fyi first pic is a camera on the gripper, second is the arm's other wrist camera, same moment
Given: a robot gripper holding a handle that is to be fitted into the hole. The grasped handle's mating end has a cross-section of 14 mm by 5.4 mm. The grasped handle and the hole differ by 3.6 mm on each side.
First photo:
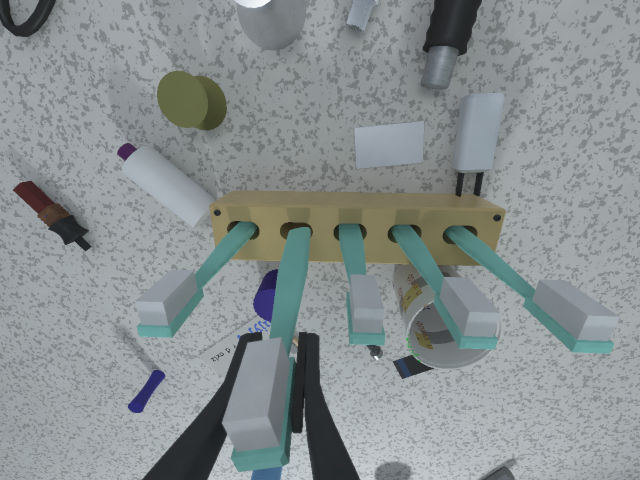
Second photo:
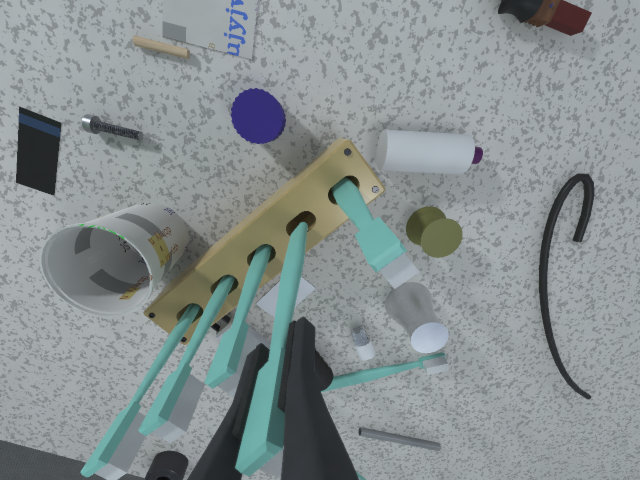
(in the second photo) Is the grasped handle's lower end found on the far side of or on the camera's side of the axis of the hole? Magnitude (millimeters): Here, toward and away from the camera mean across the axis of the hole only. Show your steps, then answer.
The second photo: leading end at (299, 229), hole at (300, 224)
The first photo: leading end at (299, 230), hole at (296, 231)
Let g be the gap along the axis, d the offset away from the second photo's camera, and s the offset to the right in the second photo
s ≈ -0.8 mm
In the second photo it looks 2.6 mm out along the axis: 0.31 g + 0.95 d + 0.01 s = 2.6
In the first photo it looks -1.7 mm out along the axis: 0.37 g - 0.85 d - 0.37 s = -1.7
Solving: g = 0.5 mm, d = 2.6 mm
So: 2.6 mm to the far side

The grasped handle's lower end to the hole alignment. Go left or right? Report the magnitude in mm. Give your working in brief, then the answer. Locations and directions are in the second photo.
Leading end at (299, 229), hole at (300, 224)
Gap along the axis ≈ 0.5 mm
Pushed straight in, it lands at (299, 228)
Its miss has a component of 1.3 px left
Scale that way ≈ 1.58 px/mm
Offset = 1.3 / 1.58 = 0.8 mm
So: 0.8 mm right

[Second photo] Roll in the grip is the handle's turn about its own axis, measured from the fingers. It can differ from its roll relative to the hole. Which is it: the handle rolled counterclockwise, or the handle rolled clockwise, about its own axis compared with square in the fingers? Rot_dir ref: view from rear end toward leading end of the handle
Counterclockwise

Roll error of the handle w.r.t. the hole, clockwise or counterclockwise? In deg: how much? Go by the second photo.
12° counterclockwise

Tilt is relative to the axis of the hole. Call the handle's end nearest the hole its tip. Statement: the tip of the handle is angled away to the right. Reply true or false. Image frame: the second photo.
true

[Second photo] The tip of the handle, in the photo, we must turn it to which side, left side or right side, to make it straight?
left

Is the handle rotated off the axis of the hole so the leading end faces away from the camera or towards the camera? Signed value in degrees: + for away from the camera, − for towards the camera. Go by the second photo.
-1

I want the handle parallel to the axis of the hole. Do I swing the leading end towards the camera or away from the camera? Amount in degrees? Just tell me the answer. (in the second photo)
1° away
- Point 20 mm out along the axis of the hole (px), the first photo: (291, 243)
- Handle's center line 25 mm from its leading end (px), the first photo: (297, 246)
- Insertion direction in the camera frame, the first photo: [0.04, -0.37, 0.93]
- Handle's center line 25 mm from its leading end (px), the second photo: (296, 244)
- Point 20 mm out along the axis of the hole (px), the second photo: (300, 235)
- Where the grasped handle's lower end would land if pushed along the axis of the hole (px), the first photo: (299, 229)

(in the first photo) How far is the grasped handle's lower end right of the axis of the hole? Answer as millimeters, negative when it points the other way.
+1.8

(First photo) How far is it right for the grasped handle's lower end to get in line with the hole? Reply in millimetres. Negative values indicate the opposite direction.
-1.8

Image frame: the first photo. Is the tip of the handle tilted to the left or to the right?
The tip is tilted to the left.

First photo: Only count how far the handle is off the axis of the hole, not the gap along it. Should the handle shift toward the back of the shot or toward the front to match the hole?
Toward the back
